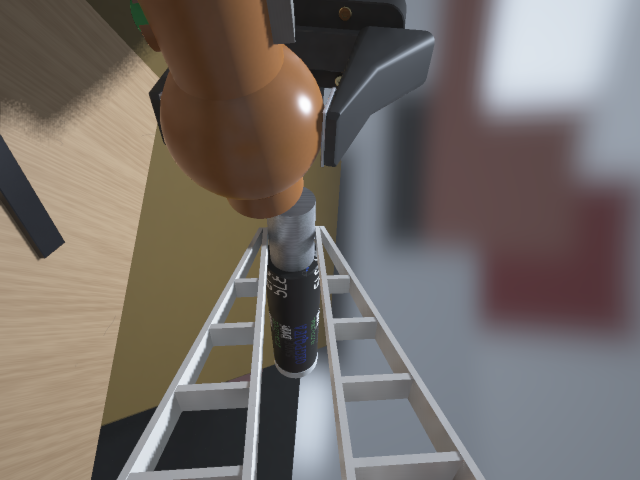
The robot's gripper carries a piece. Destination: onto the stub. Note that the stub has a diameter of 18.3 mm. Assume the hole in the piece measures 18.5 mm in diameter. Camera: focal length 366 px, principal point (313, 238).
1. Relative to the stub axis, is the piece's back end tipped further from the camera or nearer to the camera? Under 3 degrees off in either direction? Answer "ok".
nearer
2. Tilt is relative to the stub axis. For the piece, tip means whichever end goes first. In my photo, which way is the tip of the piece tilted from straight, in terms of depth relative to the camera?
Away from the camera
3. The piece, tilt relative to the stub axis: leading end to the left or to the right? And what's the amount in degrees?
right, 6 degrees
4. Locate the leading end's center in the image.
(264, 185)
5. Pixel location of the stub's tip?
(290, 199)
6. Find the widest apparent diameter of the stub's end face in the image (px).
51 px
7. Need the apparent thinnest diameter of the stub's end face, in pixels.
32 px
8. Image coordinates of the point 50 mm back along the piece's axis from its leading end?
(226, 55)
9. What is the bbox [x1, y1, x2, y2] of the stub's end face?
[265, 184, 315, 216]
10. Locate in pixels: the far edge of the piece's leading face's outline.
(262, 155)
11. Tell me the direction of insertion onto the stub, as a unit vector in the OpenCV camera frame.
[-0.02, 0.71, 0.71]
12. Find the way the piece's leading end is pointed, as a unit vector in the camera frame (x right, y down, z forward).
[0.06, 0.47, 0.88]
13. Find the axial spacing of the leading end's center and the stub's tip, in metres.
0.006 m
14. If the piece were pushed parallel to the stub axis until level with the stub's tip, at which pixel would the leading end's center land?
(265, 199)
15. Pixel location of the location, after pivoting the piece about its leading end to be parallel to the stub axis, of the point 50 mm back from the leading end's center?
(249, 25)
